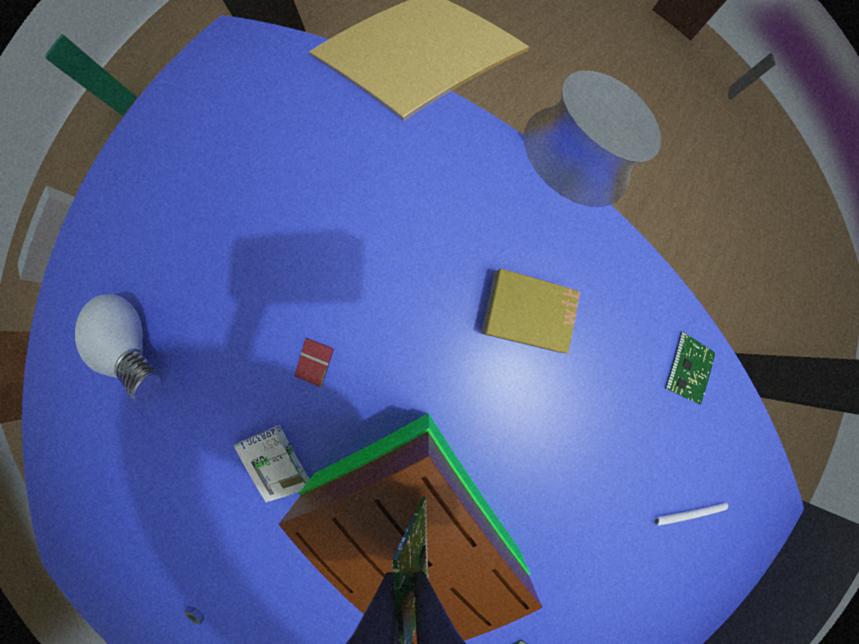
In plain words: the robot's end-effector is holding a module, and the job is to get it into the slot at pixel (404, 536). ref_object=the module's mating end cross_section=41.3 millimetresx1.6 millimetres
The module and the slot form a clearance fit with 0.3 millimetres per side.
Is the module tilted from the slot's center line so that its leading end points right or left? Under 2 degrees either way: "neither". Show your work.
Leading end at (425, 542)
30 mm back along its center line: (410, 585)
If it were straight, that would be at (425, 595)
The difference has a component of 15.0 px left
At about 3.27 px/mm, that's 15.0 / 3.27 = 4.6 mm
Its tail end leans asin(4.6 / 30) = 9° that way, so its leading end points right
Final answer: Right
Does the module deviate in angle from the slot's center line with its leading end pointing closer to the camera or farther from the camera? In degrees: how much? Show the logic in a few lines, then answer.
Leading end at (425, 542)
30 mm back along its center line: (410, 585)
If it were straight, that would be at (425, 595)
The difference has a component of 8.4 px closer to the camera
At about 1.96 px/mm, that's 8.4 / 1.96 = 4.3 mm
Its tail end leans asin(4.3 / 30) = 8° that way, so its leading end points farther from the camera
Final answer: Farther, 8 degrees
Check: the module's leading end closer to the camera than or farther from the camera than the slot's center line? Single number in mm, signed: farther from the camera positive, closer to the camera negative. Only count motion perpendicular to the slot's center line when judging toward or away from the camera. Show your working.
Leading end at (425, 542), slot at (404, 536)
Gap along the axis ≈ 6.3 mm
Pushed straight in, it lands at (425, 533)
Its miss has a component of 3.8 px closer to the camera
Scale that way ≈ 1.82 px/mm
Offset = 3.8 / 1.82 = 2.1 mm
Final answer: -2.1
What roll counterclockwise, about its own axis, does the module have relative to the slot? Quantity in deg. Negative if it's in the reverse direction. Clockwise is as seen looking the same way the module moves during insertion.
-29
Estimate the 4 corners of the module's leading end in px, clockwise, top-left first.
(421, 496), (426, 496), (428, 581), (424, 581)
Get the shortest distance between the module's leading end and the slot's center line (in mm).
8.5 mm
